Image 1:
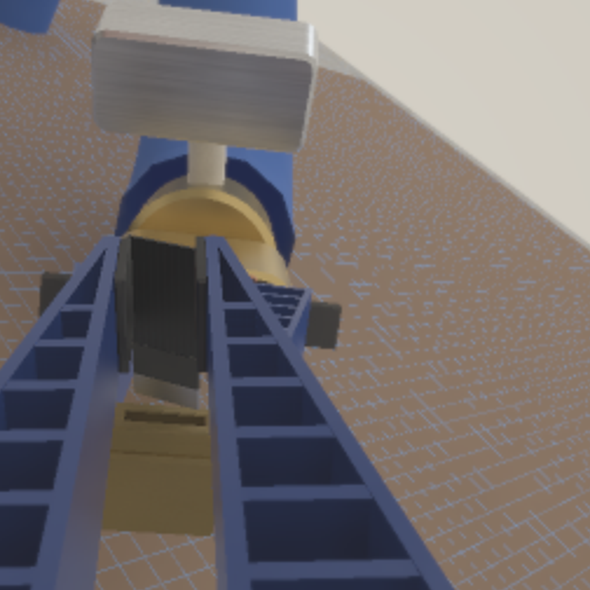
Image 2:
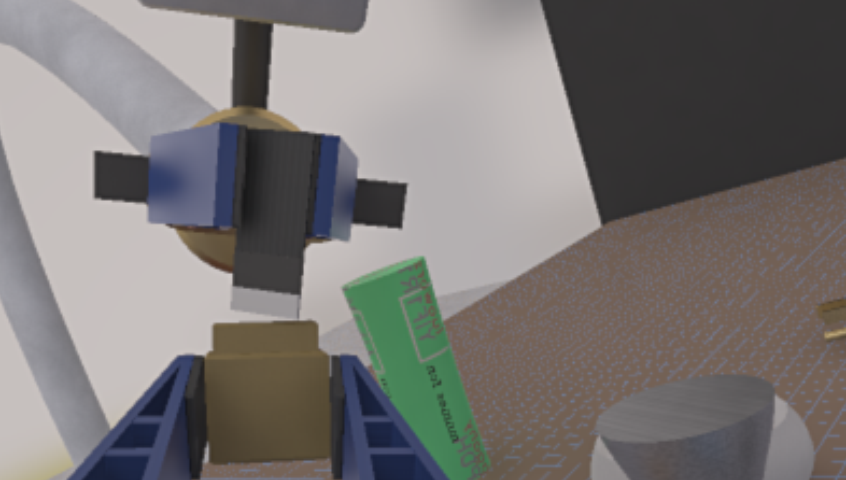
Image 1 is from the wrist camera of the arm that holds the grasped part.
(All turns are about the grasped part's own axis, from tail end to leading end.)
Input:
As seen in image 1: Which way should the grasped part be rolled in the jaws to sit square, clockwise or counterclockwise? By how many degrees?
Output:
counterclockwise, 27°

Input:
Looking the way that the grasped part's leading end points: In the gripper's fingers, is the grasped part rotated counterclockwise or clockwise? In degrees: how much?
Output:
clockwise, 27°

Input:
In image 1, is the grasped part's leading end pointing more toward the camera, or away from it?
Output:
away

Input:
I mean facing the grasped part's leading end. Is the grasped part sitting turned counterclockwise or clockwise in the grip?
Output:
counterclockwise

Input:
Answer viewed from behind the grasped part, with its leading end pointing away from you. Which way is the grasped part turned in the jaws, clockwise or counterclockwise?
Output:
clockwise
